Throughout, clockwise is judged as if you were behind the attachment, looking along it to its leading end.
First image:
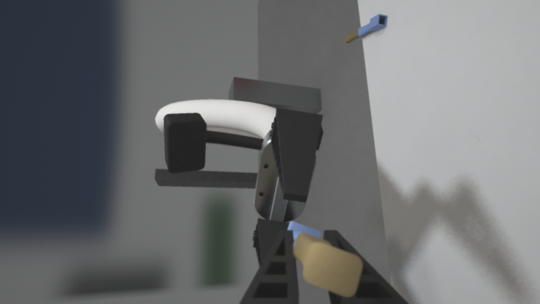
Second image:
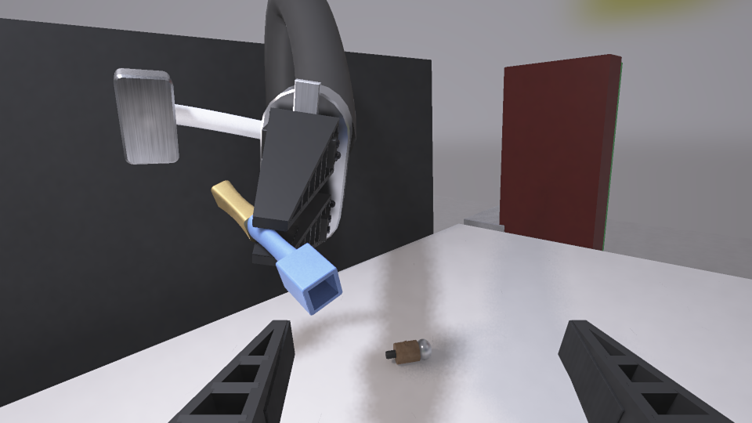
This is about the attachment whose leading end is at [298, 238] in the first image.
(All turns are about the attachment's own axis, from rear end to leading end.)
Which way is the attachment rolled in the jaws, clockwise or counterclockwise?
clockwise

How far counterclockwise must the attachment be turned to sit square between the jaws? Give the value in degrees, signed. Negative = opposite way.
+20
